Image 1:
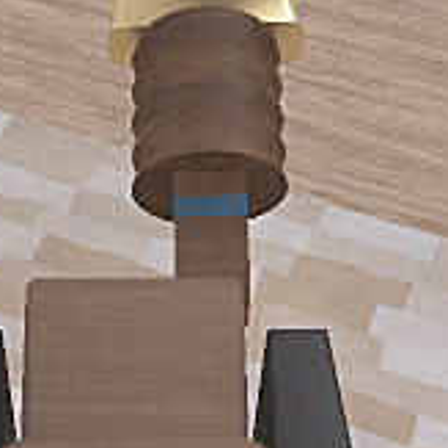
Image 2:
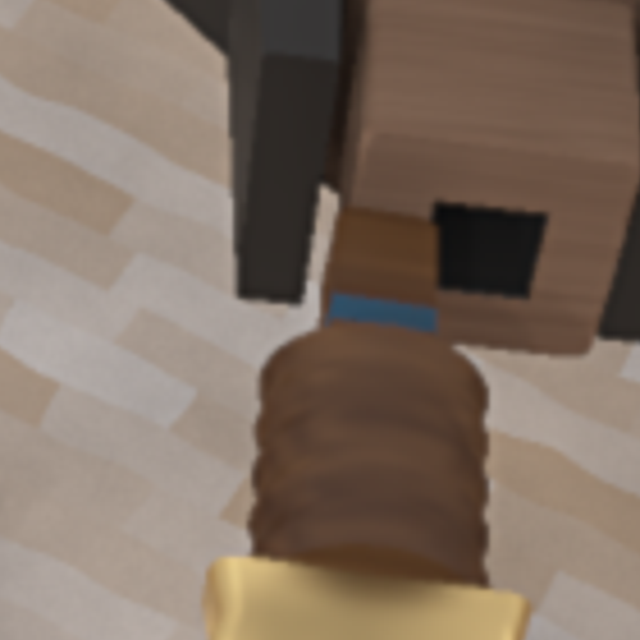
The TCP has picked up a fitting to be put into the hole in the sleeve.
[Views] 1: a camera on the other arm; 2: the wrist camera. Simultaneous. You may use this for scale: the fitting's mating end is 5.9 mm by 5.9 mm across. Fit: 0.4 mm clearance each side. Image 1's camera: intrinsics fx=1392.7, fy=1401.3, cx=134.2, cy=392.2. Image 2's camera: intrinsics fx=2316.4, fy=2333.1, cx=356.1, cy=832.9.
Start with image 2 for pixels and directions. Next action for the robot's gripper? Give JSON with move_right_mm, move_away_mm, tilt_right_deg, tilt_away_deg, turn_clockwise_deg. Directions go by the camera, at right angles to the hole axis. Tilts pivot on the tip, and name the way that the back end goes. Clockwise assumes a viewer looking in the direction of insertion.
{"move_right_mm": 6.2, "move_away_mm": 1.1, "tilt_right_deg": 0, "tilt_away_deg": 0, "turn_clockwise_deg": -3}
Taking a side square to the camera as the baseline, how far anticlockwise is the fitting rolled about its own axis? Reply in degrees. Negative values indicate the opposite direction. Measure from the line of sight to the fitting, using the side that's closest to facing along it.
-9
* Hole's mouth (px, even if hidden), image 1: (134, 327)
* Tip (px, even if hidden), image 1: (213, 324)
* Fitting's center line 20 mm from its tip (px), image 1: (207, 119)
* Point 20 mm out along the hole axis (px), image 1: (134, 122)
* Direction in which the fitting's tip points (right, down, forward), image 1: [0.00, 0.90, -0.43]
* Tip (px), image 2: (378, 238)
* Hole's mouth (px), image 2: (482, 251)
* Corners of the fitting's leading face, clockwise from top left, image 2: (348, 205), (421, 216), (407, 270), (336, 260)
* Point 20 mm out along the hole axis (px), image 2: (483, 505)
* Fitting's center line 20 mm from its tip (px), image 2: (370, 492)
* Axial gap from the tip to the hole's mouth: 0 mm
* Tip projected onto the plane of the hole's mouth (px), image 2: (378, 236)
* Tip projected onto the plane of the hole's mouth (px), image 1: (213, 325)
